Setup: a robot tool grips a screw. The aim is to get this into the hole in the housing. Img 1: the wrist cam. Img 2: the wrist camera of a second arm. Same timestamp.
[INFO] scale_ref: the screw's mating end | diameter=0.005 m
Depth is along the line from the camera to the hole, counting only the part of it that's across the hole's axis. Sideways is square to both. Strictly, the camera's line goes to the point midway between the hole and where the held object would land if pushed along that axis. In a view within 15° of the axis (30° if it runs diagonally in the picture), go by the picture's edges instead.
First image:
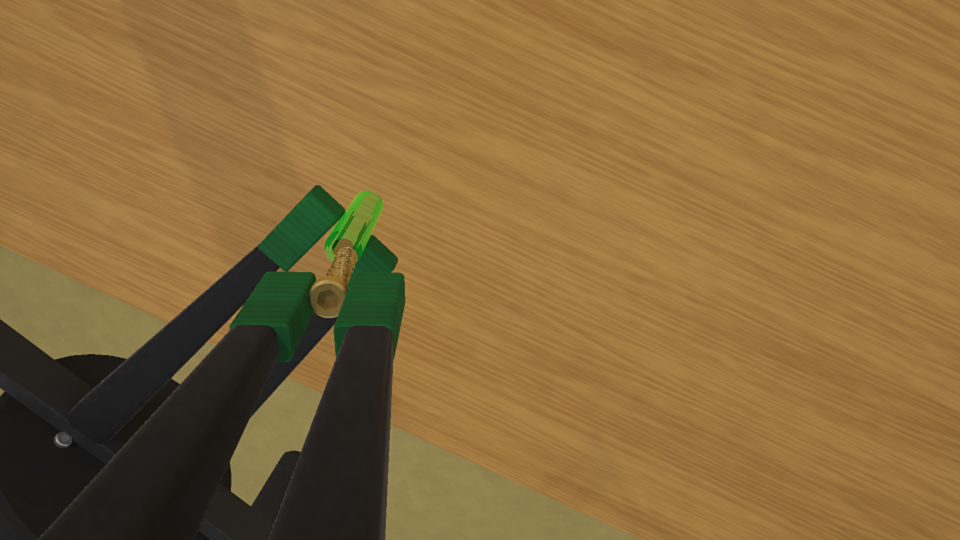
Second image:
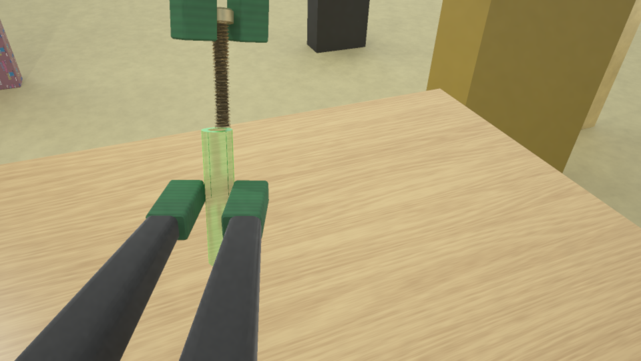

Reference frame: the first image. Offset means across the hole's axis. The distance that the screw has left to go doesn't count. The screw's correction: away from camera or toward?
Toward the camera.
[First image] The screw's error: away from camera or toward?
Away from the camera.
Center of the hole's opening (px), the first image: (343, 248)
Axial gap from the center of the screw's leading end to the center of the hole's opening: 0.7 mm
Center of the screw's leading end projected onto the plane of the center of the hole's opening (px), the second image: (223, 130)
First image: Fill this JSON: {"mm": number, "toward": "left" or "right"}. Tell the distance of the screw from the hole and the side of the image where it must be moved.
{"mm": 1.7, "toward": "left"}
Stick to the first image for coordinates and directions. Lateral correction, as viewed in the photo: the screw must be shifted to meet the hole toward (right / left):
Left
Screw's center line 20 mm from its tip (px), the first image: (336, 280)
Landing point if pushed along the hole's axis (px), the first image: (347, 255)
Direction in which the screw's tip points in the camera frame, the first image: [-0.07, -0.28, 0.96]
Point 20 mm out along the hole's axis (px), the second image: (213, 59)
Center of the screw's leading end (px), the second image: (222, 127)
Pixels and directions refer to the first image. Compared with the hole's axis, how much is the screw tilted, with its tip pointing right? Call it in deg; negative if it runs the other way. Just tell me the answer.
-1
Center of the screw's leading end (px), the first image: (347, 256)
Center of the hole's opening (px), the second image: (216, 129)
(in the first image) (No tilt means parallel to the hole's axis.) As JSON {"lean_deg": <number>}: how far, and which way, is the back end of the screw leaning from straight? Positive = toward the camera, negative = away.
{"lean_deg": 5}
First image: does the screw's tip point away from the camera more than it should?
yes
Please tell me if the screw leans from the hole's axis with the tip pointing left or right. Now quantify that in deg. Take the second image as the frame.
1 degree left
